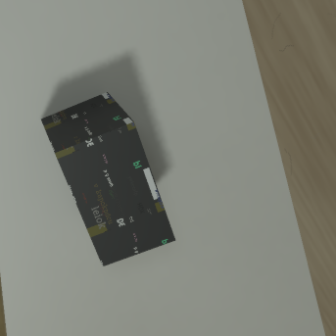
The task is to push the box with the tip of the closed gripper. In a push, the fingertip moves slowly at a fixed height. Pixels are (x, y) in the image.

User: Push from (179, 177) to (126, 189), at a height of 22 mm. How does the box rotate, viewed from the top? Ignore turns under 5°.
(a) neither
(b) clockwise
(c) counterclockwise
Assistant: b
